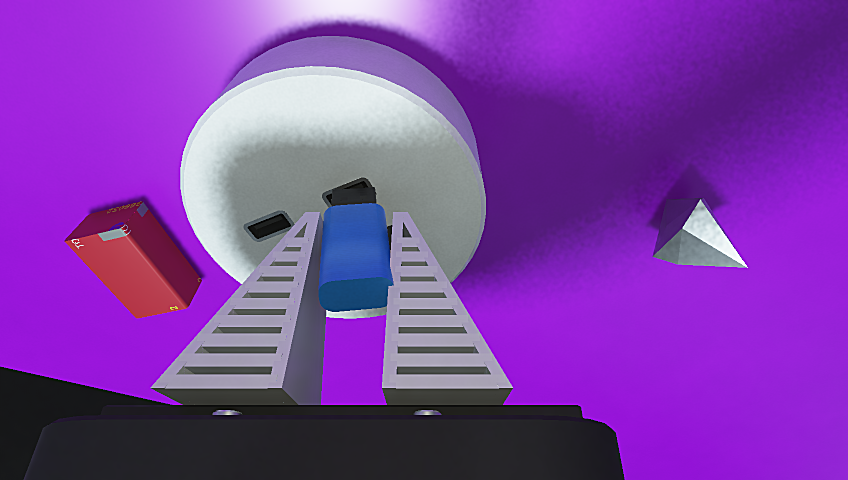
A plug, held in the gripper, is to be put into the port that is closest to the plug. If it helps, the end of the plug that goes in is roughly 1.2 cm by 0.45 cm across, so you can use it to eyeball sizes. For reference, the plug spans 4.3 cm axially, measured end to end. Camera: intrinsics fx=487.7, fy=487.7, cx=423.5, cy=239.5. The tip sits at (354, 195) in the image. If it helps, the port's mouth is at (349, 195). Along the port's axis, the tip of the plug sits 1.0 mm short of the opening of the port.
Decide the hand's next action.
Swing the plug's back end 6° left and 5° farther from the camera, pivoting on its tip. Roll it 24° counterclockwise, as seen from its back end. Shift the plug 1 mm left and 1 mm farther from the camera. Then guide it straight in.
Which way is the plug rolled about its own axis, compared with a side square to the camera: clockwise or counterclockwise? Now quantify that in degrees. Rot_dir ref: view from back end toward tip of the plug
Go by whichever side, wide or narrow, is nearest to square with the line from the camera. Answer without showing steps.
Counterclockwise, 3°
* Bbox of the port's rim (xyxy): [325, 180, 373, 209]
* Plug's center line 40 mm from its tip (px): (356, 286)
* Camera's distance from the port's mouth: 14.2 cm
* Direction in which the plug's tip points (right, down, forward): [-0.13, -0.57, 0.81]
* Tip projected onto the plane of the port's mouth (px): (354, 193)
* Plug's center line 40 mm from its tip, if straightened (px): (333, 295)
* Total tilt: 8°
